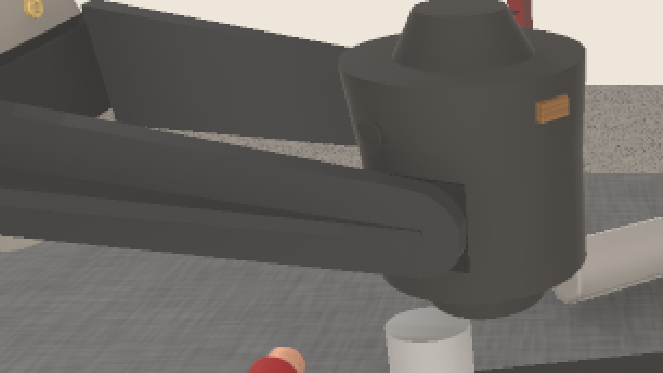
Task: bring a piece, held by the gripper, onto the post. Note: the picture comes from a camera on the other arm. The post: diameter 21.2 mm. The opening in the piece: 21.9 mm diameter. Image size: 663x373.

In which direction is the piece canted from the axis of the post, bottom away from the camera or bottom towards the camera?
Away
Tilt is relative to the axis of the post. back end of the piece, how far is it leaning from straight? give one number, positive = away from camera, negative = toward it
-5°
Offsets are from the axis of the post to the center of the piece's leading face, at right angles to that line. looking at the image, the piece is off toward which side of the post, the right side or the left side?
the right side
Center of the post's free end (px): (428, 324)
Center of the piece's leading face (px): (488, 291)
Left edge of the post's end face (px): (384, 327)
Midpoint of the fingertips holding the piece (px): (500, 173)
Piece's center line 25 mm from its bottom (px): (478, 197)
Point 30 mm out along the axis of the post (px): (416, 209)
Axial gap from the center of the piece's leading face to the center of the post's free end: 8 mm
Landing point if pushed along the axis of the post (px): (490, 321)
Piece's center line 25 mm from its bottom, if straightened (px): (481, 194)
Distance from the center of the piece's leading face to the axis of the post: 16 mm
